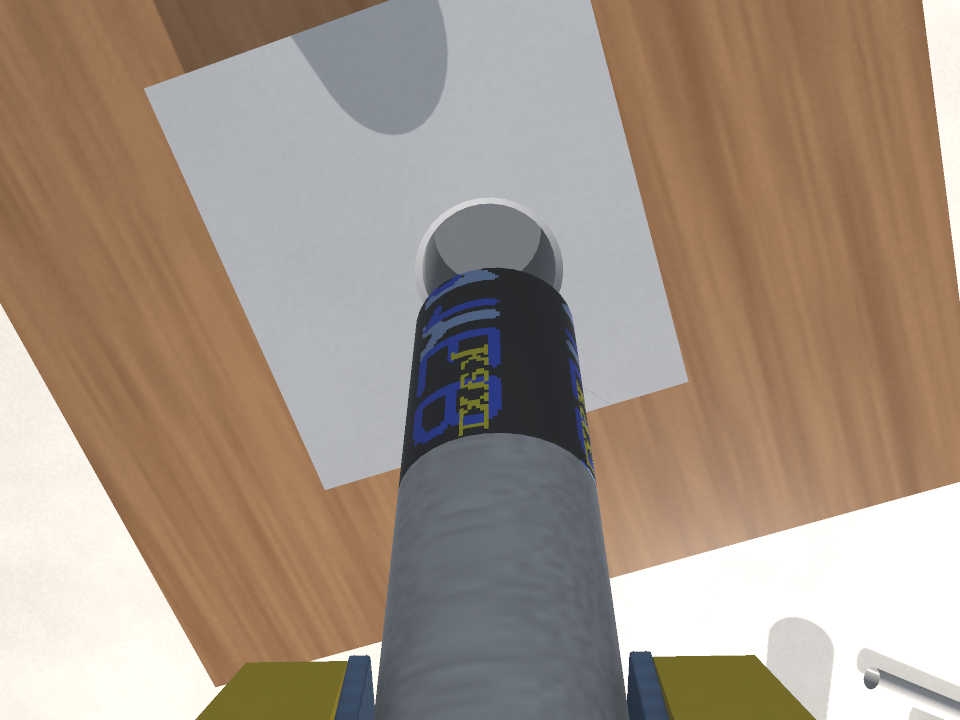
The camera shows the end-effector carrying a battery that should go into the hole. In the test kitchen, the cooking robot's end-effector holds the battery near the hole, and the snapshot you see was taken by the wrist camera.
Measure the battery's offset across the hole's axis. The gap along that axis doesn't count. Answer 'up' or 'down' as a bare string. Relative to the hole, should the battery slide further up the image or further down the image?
up
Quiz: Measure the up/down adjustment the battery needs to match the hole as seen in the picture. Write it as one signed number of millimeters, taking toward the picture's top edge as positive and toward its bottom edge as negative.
+0.7 mm
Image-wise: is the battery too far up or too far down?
Too far down
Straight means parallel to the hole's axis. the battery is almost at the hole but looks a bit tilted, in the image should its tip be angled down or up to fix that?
its tip should be angled down.
